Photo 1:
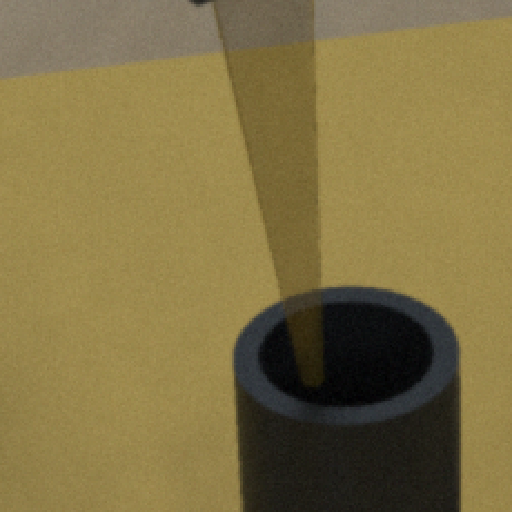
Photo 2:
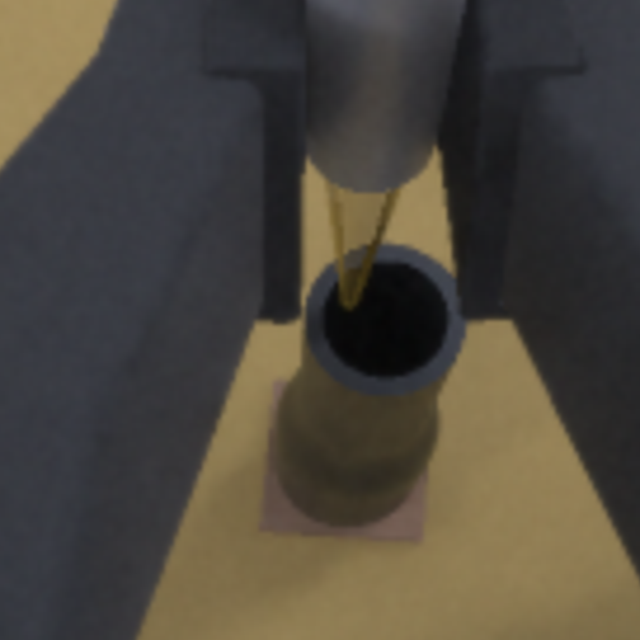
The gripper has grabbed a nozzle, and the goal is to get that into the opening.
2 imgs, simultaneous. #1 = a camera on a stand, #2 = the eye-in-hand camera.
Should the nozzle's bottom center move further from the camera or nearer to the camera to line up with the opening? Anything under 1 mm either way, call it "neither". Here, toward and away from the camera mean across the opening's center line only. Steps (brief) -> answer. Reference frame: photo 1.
Photo 1: bottom at [312, 379], opening at [346, 353]
Photo 2: bottom at [349, 300], opening at [385, 318]
Let g be the gap along the axis, d the offset away from photo 1's camera, and s the offset to the right in photo 1
s ≈ -2.6 mm
In photo 1 it looks -1.9 mm out along the axis: 0.79 g + 0.61 d = -1.9
In photo 2 it looks -4.1 mm across the axis (right is positive): 0.91 d + 0.42 s = -4.1
Solving: g = 0.1 mm, d = -3.3 mm
=> further
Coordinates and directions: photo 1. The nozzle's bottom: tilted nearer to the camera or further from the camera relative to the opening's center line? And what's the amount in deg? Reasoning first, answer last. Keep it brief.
If it were straight, the nozzle would be seen about 52° from end-on
It's seen about 53° from end-on
Its upper end leans 53 - 52 = 1° further from the camera, so its bottom points nearer to the camera
=> nearer, 1°
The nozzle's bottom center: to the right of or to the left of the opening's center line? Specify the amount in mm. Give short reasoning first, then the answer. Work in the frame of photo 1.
Bottom at [312, 379], opening at [346, 353]
Gap along the axis ≈ 0.2 mm
Pushed straight in, it lands at [312, 382]
Its miss has a component of 34.8 px to the left
Scale that way ≈ 13.43 px/mm
Offset = 34.8 / 13.43 = 2.6 mm
=> left, 2.6 mm
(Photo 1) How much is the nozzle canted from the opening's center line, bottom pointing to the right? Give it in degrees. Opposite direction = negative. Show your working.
Bottom at [312, 379]
20 mm back along its center line: [283, 154]
If it were straight, that would be at [302, 154]
The difference has a component of 19.7 px to the left
At about 14.24 px/mm, that's 19.7 / 14.24 = 1.4 mm
Its upper end leans asin(1.4 / 20) = 4° that way, so its bottom points to the right
=> 4
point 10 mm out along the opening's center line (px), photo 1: [342, 244]
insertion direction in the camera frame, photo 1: [0.00, 0.84, 0.55]
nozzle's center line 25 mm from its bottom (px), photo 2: [360, 210]
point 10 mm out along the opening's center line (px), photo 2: [392, 293]
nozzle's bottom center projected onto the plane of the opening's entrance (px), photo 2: [349, 301]
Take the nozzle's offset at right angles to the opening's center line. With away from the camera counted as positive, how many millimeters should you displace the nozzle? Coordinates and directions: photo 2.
-1.2 mm
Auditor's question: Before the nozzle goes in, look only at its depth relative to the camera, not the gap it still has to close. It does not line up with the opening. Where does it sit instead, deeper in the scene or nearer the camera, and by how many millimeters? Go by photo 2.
Deeper in the scene, 1.2 mm
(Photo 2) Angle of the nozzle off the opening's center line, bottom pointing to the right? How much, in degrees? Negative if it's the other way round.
1
